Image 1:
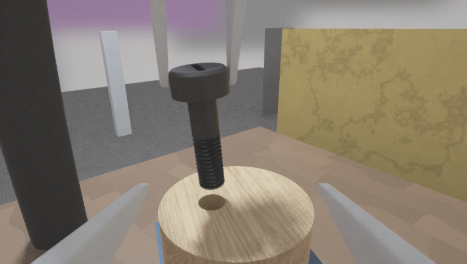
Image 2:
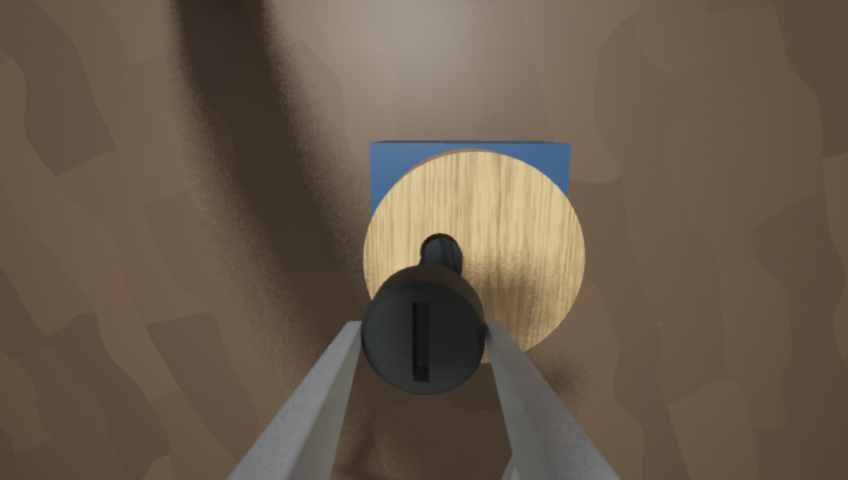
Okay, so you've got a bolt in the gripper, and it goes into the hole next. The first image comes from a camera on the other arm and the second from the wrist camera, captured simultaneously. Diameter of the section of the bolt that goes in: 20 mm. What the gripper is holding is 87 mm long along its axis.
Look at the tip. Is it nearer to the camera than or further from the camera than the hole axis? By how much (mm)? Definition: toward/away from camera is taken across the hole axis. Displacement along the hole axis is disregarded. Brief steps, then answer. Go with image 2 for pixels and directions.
Image 2: tip at (442, 257), hole at (440, 252)
Image 1: tip at (212, 182), hole at (211, 201)
Let g be the gap along the axis, d the offset away from image 2's camera, and s the offset to the right in image 2
s ≈ 1.3 mm
In image 2 it looks 2.1 mm out along the axis: 0.27 g + 0.96 d - 0.01 s = 2.1
In image 1 it looks 14.0 mm out along the axis: 0.82 g - 0.55 d + 0.15 s = 14.0
Solving: g = 15.4 mm, d = -2.1 mm
Final answer: Nearer, 2.1 mm
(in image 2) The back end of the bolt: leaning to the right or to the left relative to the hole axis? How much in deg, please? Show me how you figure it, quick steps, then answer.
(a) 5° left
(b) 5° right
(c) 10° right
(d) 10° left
Tip at (442, 257)
50 mm back along its center line: (432, 296)
If it were straight, that would be at (443, 293)
The difference has a component of 10.9 px to the left
At about 2.65 px/mm, that's 10.9 / 2.65 = 4.1 mm
Its back end leans asin(4.1 / 50) = 5° that way, so its tip points to the right
Final answer: a
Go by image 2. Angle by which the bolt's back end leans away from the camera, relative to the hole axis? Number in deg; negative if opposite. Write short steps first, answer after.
If it were straight, the bolt would be seen about 16° from end-on
It's seen about 18° from end-on
Its back end leans 18 - 16 = 2° further from the camera, so its tip points nearer to the camera
Final answer: 2
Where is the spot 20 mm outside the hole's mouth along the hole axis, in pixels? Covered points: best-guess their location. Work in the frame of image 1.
(211, 179)
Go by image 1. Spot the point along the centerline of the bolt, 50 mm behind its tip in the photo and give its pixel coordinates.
(204, 121)
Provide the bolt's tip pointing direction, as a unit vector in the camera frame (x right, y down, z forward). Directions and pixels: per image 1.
[0.07, 0.91, 0.40]
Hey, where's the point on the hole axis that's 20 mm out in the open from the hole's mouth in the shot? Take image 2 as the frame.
(440, 263)
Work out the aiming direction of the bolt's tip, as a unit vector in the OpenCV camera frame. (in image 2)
[0.12, -0.26, 0.96]
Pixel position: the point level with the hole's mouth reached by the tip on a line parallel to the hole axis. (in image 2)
(442, 248)
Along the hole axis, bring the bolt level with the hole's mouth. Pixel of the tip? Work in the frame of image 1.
(212, 200)
